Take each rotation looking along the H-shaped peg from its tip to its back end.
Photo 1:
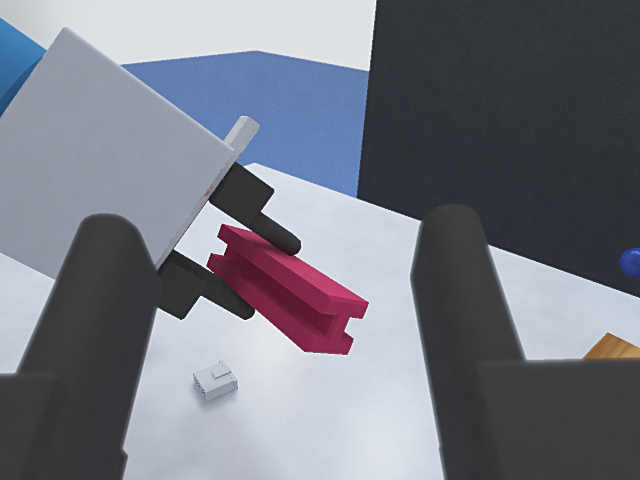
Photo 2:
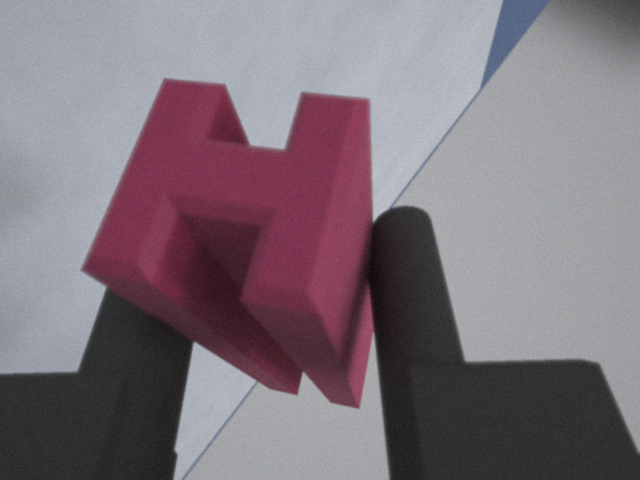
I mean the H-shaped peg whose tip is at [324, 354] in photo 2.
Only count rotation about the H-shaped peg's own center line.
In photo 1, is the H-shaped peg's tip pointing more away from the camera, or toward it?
toward
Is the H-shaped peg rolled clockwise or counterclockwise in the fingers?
counterclockwise
